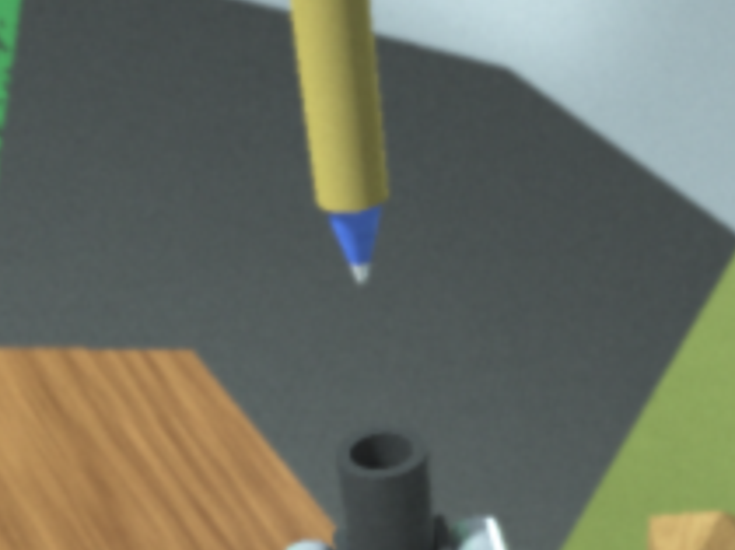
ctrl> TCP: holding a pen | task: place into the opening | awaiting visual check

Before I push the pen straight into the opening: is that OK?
Yes. It's lined up and straight, so push it straight in.
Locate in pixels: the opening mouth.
(381, 451)
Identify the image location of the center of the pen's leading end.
(362, 281)
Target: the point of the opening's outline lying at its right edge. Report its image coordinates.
(413, 447)
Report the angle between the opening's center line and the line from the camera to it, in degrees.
56.9 deg
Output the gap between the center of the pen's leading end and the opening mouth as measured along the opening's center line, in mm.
22.6 mm
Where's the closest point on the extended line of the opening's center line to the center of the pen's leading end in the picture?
(362, 281)
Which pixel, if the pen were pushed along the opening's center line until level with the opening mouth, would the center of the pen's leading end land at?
(381, 451)
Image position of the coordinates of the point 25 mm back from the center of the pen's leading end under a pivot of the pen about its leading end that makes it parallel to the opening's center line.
(334, 35)
